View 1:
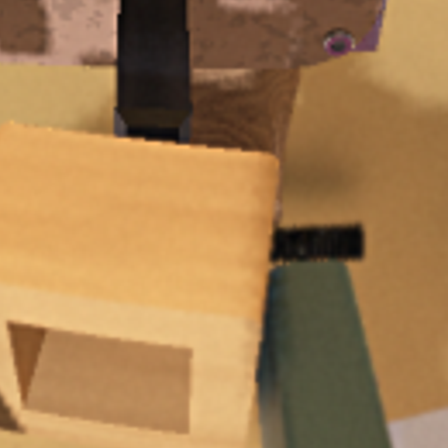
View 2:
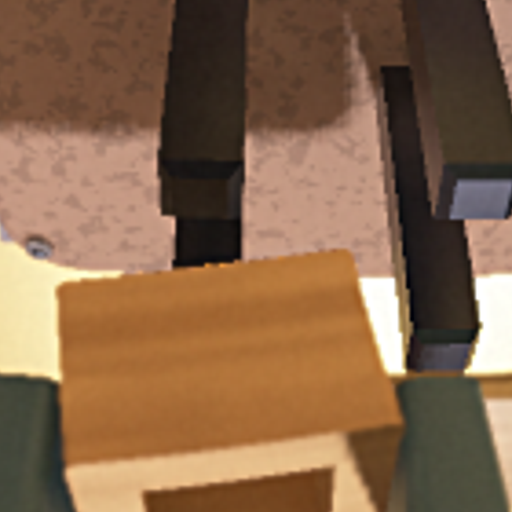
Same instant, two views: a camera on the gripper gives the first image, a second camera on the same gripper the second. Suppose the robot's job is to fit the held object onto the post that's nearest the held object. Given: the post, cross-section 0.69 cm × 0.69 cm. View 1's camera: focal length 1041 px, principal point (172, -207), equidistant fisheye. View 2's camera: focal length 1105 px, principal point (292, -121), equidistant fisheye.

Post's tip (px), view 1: (152, 144)
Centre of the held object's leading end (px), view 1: (138, 226)
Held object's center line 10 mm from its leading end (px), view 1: (114, 327)
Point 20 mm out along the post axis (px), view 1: (153, 327)
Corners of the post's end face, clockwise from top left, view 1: (126, 125), (179, 126), (177, 162), (125, 161)
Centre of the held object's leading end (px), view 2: (210, 348)
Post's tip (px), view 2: (200, 198)
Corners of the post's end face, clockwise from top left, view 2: (170, 177), (229, 179), (229, 218), (172, 216)
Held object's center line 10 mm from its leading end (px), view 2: (230, 460)
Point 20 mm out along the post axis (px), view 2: (188, 406)
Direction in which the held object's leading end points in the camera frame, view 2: [-0.18, -0.51, 0.84]
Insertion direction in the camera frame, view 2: [-0.02, -0.51, 0.86]
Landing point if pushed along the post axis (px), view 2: (216, 226)
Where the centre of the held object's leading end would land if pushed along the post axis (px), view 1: (139, 118)
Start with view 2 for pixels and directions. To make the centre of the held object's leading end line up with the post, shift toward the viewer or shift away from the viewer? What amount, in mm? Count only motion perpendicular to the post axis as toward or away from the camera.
3.3 mm toward
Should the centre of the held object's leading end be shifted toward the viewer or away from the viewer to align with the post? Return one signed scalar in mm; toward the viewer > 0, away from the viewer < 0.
3.3
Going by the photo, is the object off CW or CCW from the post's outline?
It's off 2° CCW.
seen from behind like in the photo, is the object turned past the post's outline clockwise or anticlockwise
anticlockwise
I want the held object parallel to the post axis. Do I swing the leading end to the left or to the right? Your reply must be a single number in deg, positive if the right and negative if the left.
10
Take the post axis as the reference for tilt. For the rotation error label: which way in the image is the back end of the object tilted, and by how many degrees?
Right, 10°
